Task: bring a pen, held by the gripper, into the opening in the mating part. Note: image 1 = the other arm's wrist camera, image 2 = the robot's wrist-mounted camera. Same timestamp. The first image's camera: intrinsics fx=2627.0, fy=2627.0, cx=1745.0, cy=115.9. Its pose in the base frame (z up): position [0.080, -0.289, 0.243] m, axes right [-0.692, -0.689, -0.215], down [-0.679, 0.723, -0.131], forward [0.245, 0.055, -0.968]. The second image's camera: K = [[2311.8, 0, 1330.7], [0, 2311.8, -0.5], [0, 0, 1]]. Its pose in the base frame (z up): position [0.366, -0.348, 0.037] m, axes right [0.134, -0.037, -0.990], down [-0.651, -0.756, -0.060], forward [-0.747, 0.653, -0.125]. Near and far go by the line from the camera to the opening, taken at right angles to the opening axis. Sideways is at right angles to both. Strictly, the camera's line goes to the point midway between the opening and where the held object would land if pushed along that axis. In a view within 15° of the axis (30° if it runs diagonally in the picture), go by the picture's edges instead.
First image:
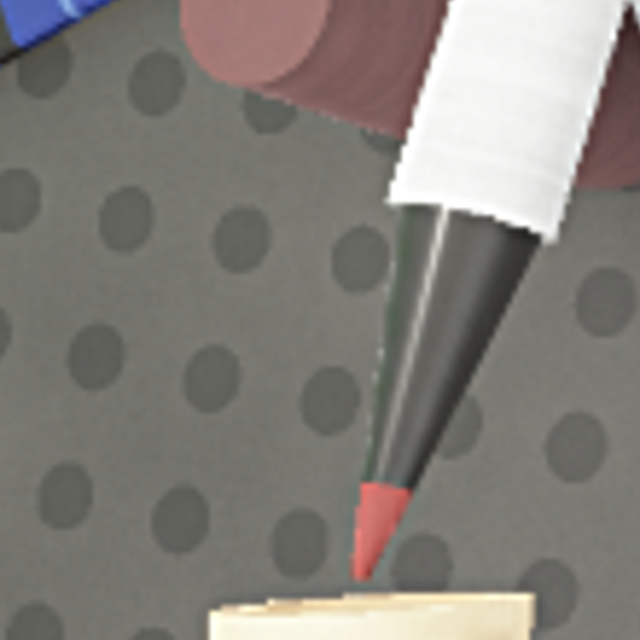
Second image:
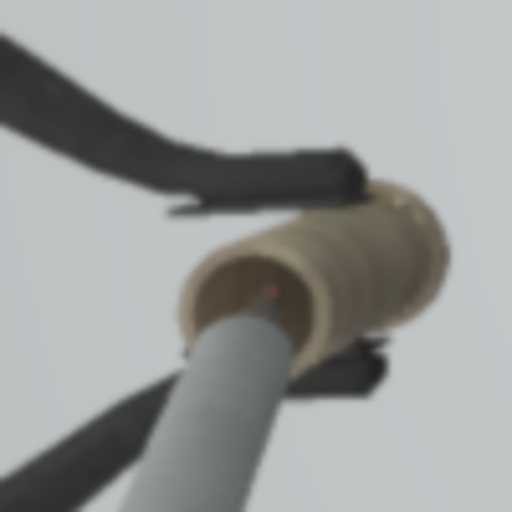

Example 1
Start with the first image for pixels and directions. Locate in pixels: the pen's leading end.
(359, 579)
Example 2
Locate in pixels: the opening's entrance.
(374, 603)
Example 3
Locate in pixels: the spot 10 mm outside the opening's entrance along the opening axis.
(379, 419)
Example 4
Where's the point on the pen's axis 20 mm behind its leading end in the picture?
(467, 236)
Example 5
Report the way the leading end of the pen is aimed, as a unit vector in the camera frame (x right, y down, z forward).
[-0.16, 0.94, -0.29]
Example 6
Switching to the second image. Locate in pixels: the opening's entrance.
(254, 313)
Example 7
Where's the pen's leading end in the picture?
(271, 290)
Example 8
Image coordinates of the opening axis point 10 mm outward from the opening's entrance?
(217, 332)
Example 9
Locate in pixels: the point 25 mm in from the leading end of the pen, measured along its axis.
(236, 377)
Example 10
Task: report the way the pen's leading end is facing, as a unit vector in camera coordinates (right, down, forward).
[-0.29, -0.21, 0.93]
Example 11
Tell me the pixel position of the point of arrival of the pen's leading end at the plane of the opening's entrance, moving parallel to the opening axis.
(275, 288)
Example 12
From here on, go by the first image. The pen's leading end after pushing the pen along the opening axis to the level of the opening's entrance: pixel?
(358, 601)
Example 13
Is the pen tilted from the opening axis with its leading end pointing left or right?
Left
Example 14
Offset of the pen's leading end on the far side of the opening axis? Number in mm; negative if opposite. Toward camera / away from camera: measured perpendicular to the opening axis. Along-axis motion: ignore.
+3.3
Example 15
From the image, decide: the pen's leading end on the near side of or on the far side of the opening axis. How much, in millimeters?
3.3 mm to the far side
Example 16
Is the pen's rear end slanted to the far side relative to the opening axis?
Yes
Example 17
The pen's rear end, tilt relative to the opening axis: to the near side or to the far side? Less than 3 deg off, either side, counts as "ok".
Far side
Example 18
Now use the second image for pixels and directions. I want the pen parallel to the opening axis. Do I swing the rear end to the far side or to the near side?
Far side
